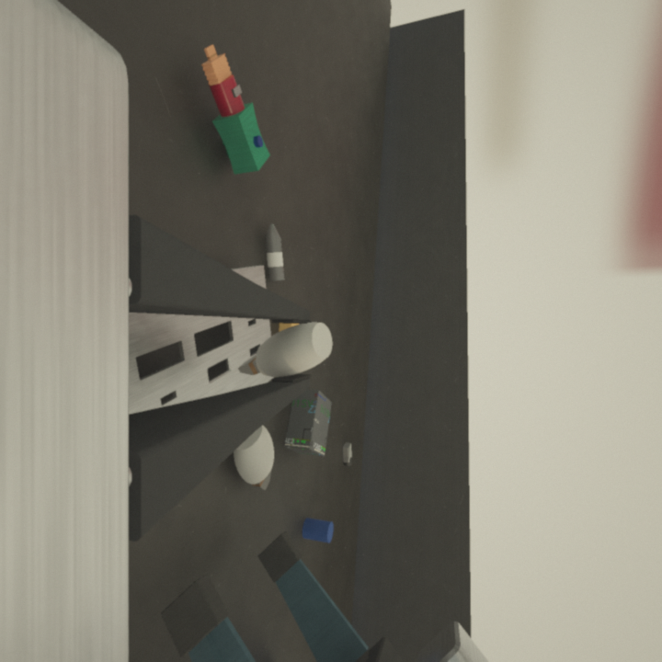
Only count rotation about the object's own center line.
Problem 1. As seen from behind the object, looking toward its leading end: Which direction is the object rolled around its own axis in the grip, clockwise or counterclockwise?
counterclockwise
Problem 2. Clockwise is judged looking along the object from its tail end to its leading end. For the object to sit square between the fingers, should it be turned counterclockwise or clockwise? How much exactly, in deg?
21 degrees clockwise
